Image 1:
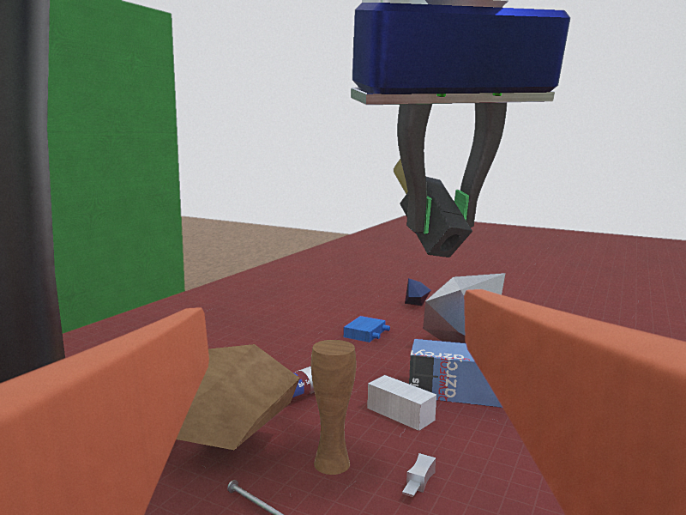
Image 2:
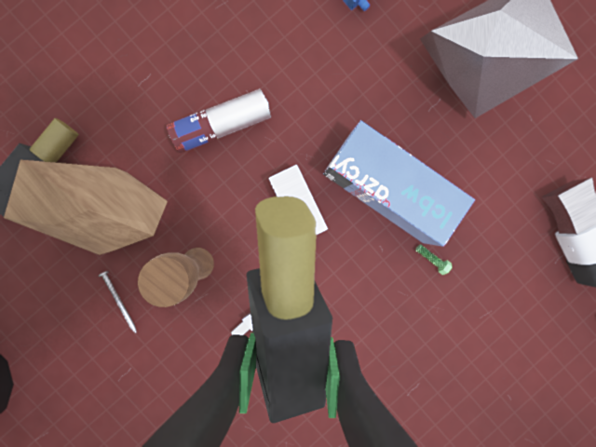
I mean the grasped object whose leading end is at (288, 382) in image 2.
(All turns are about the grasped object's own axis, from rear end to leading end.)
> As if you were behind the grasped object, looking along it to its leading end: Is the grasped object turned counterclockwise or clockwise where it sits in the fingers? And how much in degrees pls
counterclockwise, 19 deg
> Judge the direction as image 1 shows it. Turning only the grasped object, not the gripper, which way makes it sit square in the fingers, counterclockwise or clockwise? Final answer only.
counterclockwise
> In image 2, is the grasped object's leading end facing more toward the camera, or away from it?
away
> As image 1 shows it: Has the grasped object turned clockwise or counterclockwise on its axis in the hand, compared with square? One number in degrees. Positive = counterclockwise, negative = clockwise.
-19
